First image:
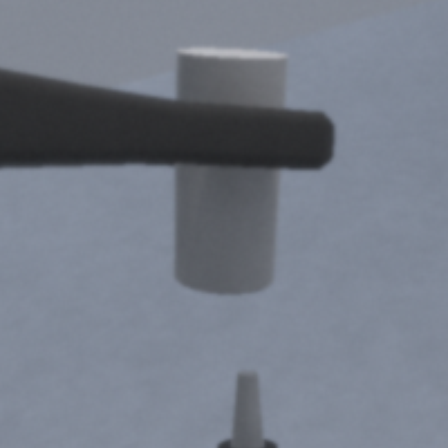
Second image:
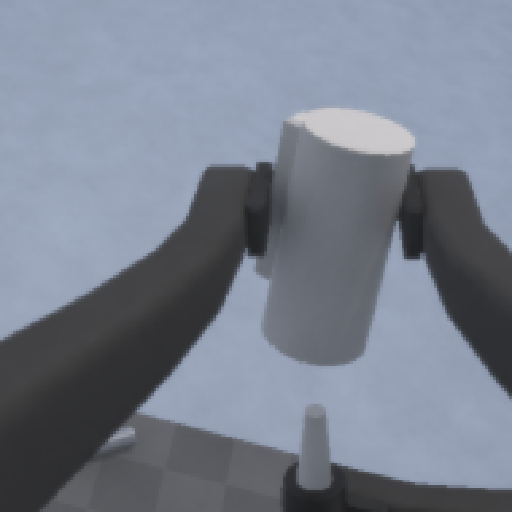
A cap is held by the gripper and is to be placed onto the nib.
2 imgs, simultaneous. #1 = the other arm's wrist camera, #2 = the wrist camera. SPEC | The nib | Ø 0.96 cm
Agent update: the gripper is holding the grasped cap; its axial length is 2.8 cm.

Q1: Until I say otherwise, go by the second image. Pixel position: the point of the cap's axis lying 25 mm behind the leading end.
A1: [353, 155]

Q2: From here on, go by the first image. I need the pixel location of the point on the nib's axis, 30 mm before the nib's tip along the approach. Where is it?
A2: [248, 149]

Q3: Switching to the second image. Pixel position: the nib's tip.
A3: [315, 410]

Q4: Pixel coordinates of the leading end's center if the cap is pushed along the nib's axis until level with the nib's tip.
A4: [313, 426]

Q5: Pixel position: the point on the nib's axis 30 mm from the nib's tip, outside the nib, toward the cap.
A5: [316, 202]

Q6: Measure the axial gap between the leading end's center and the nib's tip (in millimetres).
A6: 13 mm

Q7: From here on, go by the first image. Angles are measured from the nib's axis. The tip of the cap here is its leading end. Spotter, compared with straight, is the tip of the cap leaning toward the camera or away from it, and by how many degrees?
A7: Away from the camera, 10°

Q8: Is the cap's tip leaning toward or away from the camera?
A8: It's leaning away from the camera.

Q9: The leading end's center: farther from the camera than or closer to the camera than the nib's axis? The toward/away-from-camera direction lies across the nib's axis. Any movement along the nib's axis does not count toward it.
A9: closer

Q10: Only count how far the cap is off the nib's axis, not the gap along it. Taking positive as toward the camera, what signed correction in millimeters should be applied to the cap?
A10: -1 mm

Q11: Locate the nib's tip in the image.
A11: [247, 372]

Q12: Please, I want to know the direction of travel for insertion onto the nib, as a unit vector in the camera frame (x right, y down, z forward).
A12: [0.00, 0.96, 0.26]

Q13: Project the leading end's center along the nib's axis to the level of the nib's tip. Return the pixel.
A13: [224, 374]

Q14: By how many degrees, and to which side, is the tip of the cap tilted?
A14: 2° to the left

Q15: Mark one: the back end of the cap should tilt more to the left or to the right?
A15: left

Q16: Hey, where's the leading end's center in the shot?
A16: [224, 279]

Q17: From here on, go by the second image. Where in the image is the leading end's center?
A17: [313, 336]

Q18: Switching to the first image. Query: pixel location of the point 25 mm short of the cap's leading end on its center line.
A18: [231, 82]

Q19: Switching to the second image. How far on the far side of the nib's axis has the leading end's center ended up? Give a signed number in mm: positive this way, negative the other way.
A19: -3

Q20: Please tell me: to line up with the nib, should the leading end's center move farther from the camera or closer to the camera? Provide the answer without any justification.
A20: farther
